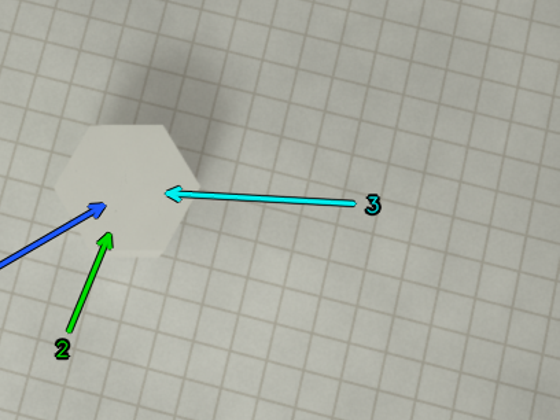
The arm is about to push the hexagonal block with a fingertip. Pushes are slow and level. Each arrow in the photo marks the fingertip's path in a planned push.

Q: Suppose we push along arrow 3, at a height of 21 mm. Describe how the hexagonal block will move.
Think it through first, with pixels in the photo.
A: The push goes from (353, 203) to (168, 193).
In the photo, it goes mostly left.
The center of mass is at (126, 195). Projected to the push's height, it's at (126, 190).
The push's line passes through the center of mass.
Pushing left, through the center of mass, slides it with almost no turn.
Answer: It slides along with almost no turn.
